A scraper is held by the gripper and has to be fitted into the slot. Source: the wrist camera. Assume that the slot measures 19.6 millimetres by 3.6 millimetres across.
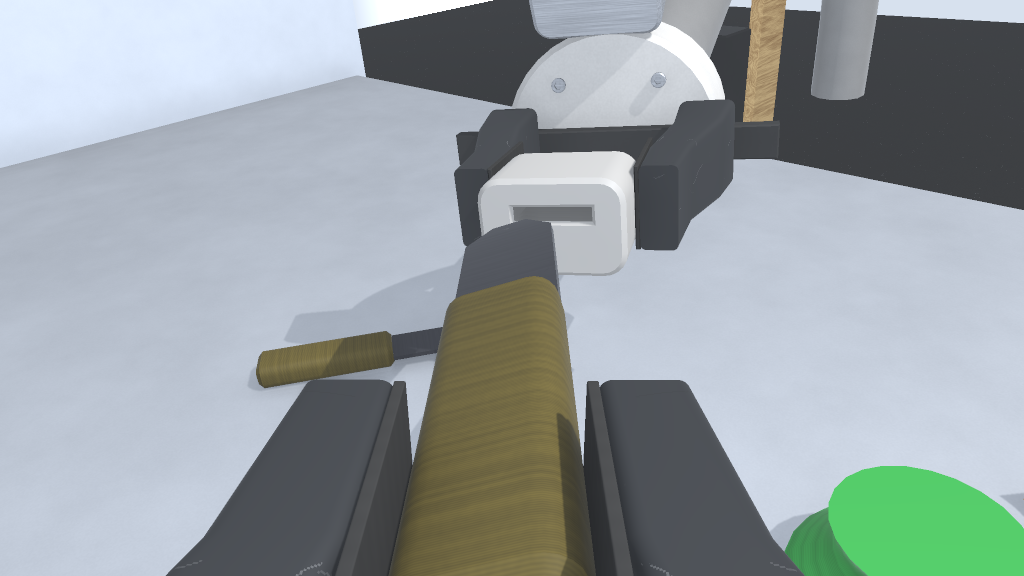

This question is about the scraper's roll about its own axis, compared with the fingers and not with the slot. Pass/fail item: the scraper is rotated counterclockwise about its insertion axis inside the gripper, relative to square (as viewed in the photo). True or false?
True

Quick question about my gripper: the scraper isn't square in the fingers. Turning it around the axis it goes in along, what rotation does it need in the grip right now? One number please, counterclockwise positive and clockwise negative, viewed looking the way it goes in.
-17°

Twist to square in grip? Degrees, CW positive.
+17°

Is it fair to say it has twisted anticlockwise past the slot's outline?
Yes

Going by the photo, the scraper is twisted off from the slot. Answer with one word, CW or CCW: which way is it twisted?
CCW

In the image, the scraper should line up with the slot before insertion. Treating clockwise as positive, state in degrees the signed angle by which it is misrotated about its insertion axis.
-12°

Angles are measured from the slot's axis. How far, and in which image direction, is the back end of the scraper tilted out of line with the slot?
16° to the right

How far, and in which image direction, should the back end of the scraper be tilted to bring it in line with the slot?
16° to the left

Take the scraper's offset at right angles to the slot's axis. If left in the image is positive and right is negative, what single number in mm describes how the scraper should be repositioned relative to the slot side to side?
-3.4 mm

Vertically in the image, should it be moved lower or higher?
Lower
